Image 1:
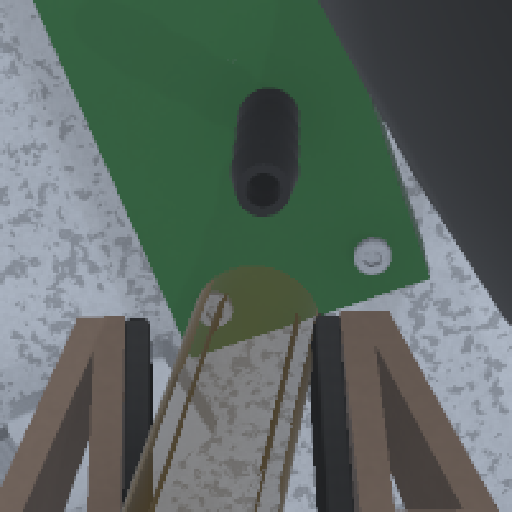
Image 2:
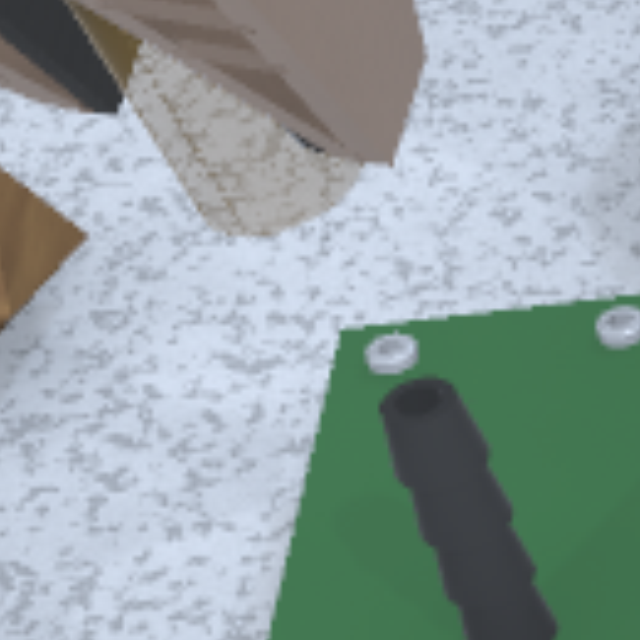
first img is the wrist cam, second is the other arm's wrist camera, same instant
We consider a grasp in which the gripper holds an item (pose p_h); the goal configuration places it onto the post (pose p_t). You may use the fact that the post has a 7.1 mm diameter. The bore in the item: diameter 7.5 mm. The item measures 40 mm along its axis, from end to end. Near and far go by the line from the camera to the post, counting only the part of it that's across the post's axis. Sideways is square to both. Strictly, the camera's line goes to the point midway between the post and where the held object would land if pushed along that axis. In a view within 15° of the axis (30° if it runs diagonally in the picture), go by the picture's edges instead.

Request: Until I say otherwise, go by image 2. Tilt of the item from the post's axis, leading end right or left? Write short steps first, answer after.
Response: Leading end at [285, 185]
10 mm back along its center line: [208, 56]
If it were straight, that would be at [229, 50]
The difference has a component of 21.7 px left
At about 16.49 px/mm, that's 21.7 / 16.49 = 1.3 mm
Its rear end leans asin(1.3 / 10) = 7° that way, so its leading end points right
Answer: Right

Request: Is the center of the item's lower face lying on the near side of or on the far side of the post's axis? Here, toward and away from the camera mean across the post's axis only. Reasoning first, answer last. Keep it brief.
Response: Image 2: leading end at [285, 185], post at [418, 401]
Image 1: leading end at [256, 321], post at [263, 190]
Let g be the gap along the axis, d the offset away from image 2's camera, and s the offset to the right in image 2
s ≈ -2.8 mm
In image 2 it looks 15.6 mm out along the axis: 0.83 g + 0.56 d = 15.6
In image 1 it looks 11.3 mm out along the axis: 0.35 g - 0.68 d - 0.65 s = 11.3
Solving: g = 20.9 mm, d = -3.2 mm
Answer: Near side

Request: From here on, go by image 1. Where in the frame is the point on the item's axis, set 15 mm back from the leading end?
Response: [230, 415]

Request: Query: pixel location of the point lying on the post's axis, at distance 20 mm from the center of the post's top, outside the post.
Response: [257, 271]

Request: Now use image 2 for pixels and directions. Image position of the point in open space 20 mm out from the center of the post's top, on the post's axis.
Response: [322, 163]

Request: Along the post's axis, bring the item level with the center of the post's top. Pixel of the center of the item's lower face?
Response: [390, 437]

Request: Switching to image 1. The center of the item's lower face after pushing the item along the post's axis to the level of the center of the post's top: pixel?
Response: [262, 230]
